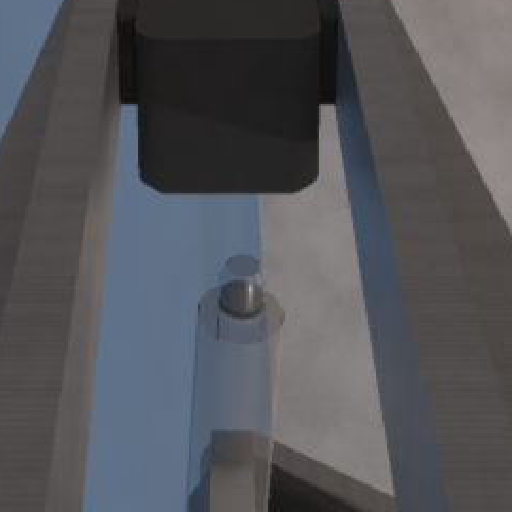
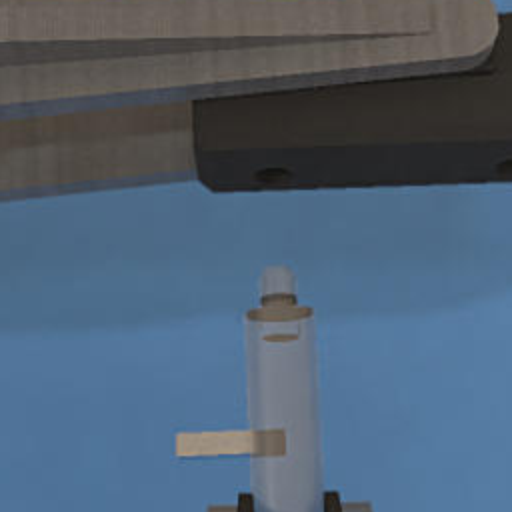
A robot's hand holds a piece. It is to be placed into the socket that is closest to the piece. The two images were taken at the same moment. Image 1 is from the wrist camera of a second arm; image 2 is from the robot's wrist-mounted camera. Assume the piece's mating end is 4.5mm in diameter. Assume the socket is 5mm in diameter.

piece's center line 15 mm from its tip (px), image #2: [283, 391]
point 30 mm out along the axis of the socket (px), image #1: [211, 403]
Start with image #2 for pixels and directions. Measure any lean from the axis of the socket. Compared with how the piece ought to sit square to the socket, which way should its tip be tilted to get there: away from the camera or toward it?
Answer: Away from the camera
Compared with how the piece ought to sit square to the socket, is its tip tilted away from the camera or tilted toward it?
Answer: Toward it
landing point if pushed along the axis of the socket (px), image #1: [243, 141]
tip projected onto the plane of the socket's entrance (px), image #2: [273, 165]
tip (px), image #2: [277, 269]
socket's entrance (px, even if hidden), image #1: [209, 141]
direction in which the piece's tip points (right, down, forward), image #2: [-0.04, -0.98, 0.17]
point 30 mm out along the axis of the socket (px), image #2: [281, 406]
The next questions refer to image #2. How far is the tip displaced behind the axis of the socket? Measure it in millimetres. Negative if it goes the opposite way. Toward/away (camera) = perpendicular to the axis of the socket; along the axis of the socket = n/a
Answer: -3.3
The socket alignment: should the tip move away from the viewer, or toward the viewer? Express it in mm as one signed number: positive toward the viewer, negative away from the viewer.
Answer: -3.3
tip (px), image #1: [243, 265]
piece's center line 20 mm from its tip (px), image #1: [231, 431]
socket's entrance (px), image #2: [273, 176]
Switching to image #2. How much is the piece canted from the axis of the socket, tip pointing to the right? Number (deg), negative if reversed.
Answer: -1
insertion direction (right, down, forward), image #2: [-0.03, -0.97, 0.24]
